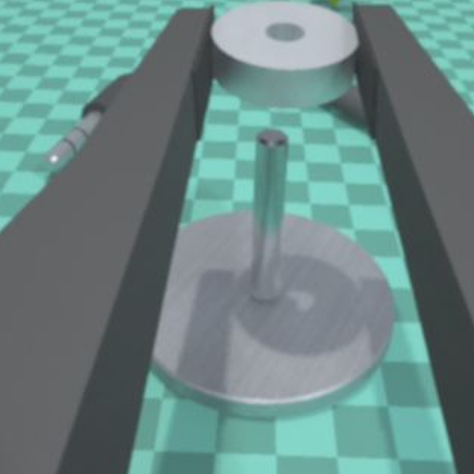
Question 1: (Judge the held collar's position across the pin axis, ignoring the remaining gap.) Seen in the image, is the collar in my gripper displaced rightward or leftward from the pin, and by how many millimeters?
Rightward, 1.4 mm
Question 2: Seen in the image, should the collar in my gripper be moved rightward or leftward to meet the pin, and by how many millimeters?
Leftward, 1.4 mm
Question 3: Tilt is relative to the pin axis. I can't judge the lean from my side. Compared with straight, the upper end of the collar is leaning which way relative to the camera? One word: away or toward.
toward
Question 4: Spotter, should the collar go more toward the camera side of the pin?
Yes
